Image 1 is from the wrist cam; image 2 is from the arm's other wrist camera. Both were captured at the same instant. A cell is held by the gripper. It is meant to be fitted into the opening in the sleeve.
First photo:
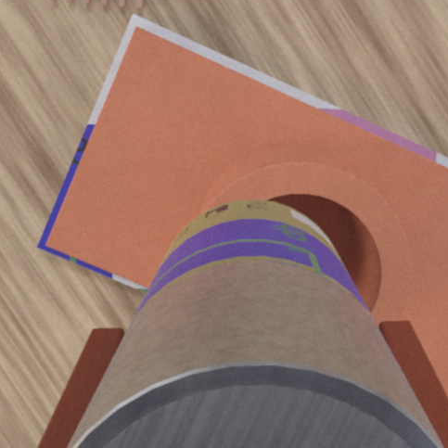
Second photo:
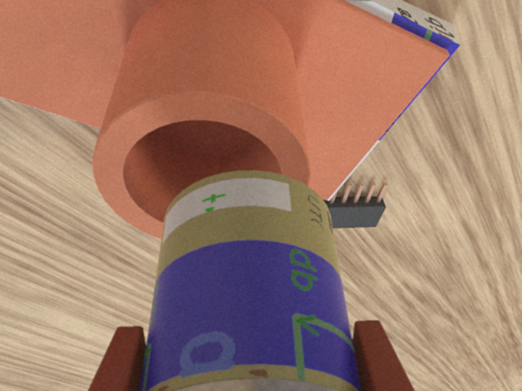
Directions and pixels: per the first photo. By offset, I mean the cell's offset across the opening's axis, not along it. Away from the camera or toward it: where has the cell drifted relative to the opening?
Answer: Toward it
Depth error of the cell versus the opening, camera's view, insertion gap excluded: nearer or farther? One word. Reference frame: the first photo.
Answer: nearer
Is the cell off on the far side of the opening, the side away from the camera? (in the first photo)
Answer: No
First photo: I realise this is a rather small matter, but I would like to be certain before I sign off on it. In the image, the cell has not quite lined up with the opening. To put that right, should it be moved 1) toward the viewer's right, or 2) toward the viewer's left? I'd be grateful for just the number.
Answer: 1
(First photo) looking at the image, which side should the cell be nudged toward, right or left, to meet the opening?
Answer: right
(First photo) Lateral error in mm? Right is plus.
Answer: -9 mm
